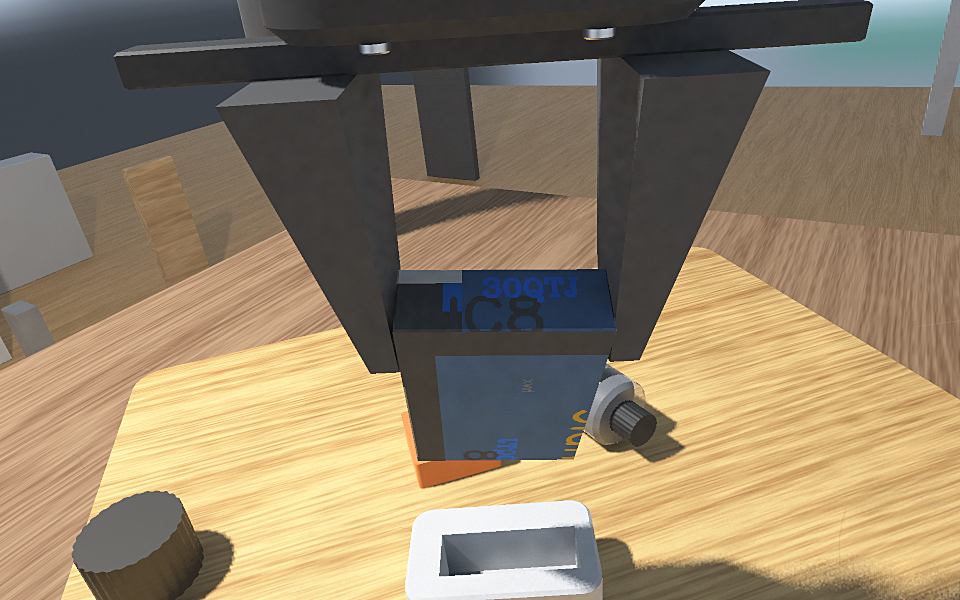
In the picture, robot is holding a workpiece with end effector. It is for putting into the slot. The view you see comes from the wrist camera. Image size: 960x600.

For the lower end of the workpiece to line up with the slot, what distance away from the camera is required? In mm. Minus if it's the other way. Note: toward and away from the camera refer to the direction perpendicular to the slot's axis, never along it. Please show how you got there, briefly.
Tip at (495, 435), slot at (508, 550)
Gap along the axis ≈ 48.0 mm
Pushed straight in, it lands at (508, 550)
Its miss has a component of 0.0 px nearer to the camera
Scale that way ≈ 2.59 px/mm
Offset = 0.0 / 2.59 = 0.0 mm
So: 0.0
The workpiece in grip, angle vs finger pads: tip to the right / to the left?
Left
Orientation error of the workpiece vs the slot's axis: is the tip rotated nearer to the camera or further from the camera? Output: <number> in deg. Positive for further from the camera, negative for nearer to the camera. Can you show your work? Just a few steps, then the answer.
If it were straight, the workpiece would be seen about 49° from end-on
It's seen about 24° from end-on
Its tail end leans 49 - 24 = 25° nearer to the camera, so its tip points further from the camera
So: 25
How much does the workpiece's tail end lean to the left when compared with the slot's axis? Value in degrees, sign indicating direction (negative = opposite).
-4
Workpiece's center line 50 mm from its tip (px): (501, 341)
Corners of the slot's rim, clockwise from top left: (442, 534), (574, 526), (580, 567), (438, 576)
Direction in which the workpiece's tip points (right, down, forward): [-0.01, 0.59, 0.81]
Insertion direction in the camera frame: [0.10, 0.87, 0.47]
